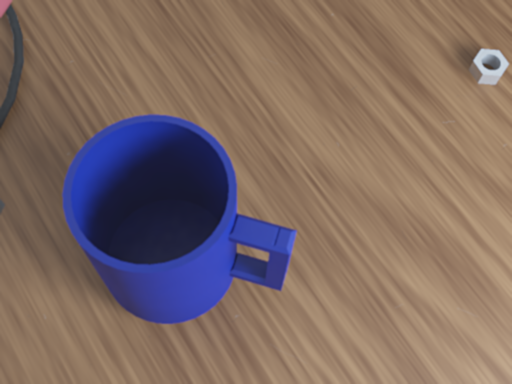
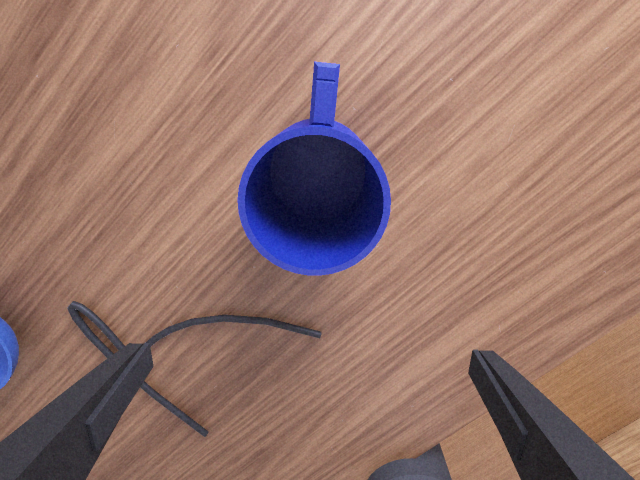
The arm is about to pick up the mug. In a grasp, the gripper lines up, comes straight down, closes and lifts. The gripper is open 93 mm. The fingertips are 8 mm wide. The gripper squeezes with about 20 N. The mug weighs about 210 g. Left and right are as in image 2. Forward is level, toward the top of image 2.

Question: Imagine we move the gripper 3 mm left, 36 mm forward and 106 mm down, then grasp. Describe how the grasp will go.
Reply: It's held firmly, and lifts cleanly.
